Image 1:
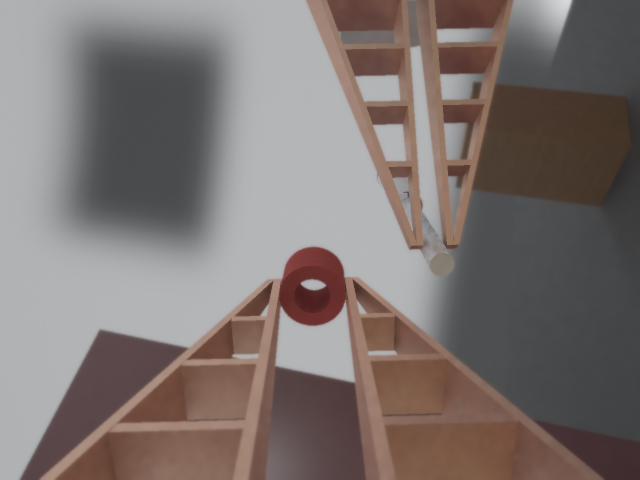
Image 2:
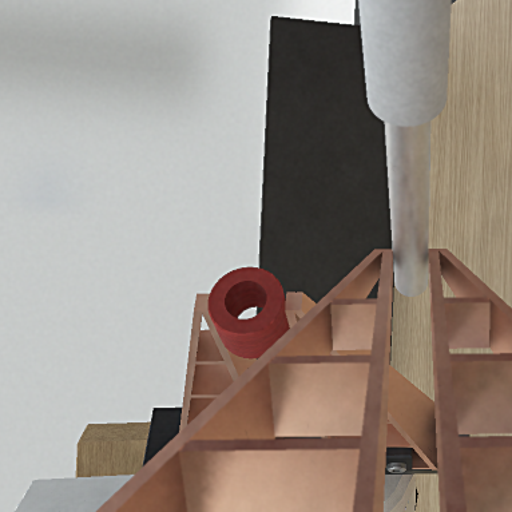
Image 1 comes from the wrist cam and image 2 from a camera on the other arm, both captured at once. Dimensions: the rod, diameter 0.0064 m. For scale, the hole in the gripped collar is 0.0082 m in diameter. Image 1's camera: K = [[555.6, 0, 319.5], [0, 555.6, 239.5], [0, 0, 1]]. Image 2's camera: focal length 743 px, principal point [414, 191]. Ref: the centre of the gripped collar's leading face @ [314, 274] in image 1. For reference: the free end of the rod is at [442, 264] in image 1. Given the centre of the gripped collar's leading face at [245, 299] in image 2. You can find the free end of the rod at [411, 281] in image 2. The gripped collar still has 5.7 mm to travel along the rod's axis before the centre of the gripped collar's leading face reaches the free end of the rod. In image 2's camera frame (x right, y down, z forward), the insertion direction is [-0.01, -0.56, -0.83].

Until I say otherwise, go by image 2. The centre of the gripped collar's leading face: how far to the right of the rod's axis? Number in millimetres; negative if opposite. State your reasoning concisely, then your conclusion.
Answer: Leading end at [245, 299], rod at [411, 281]
Gap along the axis ≈ 5.7 mm
Pushed straight on, it lands at [239, 286]
Its miss has a component of 168.1 px left
Scale that way ≈ 5.31 px/mm
Offset = 168.1 / 5.31 = 31.7 mm
So: -31.7
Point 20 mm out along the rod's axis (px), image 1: [462, 299]
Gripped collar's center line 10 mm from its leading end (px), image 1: [312, 292]
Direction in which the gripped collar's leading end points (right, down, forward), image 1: [0.02, -0.34, 0.94]
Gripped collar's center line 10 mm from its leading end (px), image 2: [253, 320]
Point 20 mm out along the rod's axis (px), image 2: [412, 324]
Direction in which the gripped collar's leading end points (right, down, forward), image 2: [0.03, -0.56, -0.83]
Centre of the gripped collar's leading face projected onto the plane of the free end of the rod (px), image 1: [313, 265]
